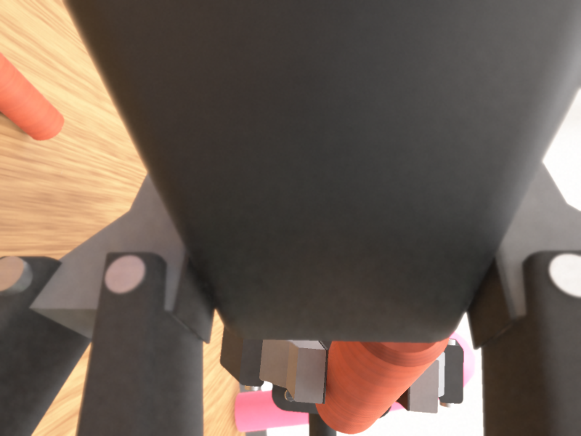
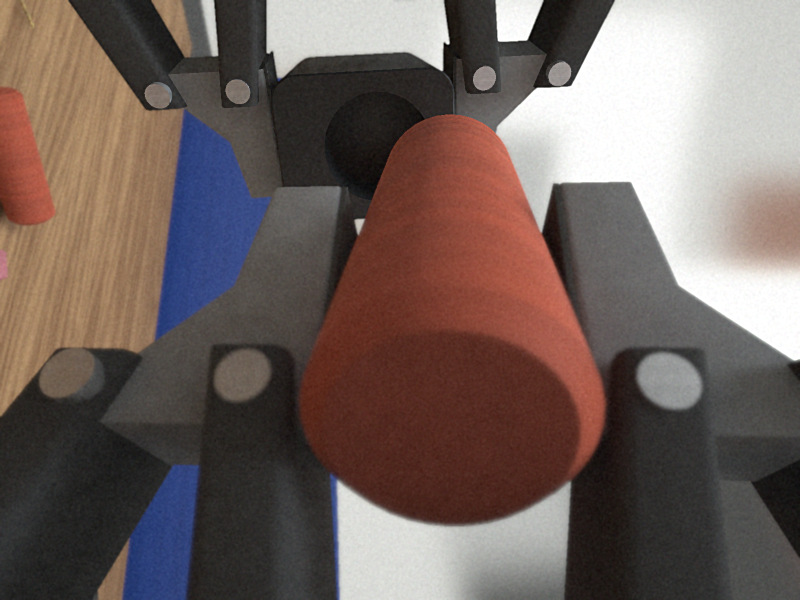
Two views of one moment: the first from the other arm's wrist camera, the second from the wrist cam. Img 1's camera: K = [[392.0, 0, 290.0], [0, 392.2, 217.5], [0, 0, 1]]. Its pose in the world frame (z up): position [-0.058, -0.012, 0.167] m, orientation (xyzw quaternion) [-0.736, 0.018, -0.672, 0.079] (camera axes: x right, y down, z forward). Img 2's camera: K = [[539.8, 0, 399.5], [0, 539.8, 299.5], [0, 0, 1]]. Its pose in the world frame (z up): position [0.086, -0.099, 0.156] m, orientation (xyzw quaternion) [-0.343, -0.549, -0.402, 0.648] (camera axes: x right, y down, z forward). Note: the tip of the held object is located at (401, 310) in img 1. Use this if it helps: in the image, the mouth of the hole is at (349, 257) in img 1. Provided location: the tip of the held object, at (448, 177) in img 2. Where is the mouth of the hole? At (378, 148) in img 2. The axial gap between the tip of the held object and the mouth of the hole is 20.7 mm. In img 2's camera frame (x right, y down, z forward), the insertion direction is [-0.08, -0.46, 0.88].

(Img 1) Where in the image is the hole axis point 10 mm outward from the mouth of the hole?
(348, 288)

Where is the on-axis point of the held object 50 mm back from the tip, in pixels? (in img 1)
(354, 385)

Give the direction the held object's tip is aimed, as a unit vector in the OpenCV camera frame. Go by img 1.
[0.07, -0.64, -0.77]

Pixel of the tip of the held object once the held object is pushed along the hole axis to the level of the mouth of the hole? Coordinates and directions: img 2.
(432, 151)

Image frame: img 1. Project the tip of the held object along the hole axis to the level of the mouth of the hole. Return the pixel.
(415, 251)

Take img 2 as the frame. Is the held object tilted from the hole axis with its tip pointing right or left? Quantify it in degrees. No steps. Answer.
right, 9 degrees

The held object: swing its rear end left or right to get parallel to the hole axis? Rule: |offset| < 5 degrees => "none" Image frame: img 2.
right

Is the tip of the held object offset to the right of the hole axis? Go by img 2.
yes

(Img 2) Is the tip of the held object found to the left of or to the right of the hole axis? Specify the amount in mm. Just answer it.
right, 11 mm

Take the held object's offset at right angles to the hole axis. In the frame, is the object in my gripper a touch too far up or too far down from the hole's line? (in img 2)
down

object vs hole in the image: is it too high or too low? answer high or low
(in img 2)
low

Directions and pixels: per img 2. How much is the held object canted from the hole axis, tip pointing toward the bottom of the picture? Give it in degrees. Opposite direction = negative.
-1

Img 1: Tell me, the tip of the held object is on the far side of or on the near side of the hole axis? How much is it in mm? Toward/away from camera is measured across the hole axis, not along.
far side, 3 mm

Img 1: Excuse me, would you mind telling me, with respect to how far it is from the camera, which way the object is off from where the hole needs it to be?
Too far from the camera

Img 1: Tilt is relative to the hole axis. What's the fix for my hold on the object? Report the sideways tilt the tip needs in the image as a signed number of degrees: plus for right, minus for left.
-9°

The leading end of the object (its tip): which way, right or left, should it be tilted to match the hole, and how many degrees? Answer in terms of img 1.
Left, 9°
